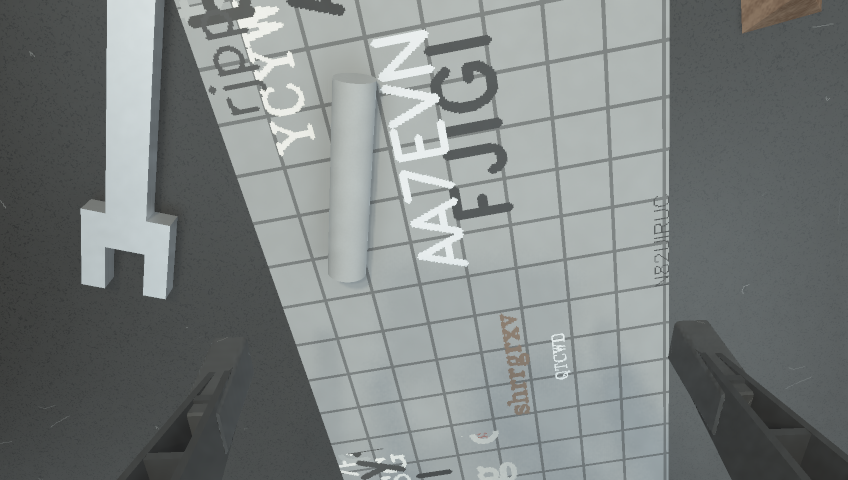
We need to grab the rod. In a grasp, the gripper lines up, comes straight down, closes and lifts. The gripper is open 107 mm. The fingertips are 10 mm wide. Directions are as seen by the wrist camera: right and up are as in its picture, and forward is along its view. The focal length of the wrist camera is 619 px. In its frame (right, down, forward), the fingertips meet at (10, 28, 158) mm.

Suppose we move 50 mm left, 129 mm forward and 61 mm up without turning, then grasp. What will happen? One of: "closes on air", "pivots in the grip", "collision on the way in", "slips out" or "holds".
holds

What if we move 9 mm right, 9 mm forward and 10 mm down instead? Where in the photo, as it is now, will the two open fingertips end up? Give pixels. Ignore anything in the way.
(295, 387) and (692, 372)

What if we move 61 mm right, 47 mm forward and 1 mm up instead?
(476, 327) and (798, 315)

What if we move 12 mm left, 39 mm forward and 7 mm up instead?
(246, 309) and (583, 297)

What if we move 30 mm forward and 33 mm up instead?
(278, 227) and (631, 215)

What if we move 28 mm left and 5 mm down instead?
(140, 376) and (560, 361)

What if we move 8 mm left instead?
(220, 355) and (640, 340)

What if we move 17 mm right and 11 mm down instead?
(318, 399) and (737, 383)

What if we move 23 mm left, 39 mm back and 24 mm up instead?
(76, 267) and (633, 247)
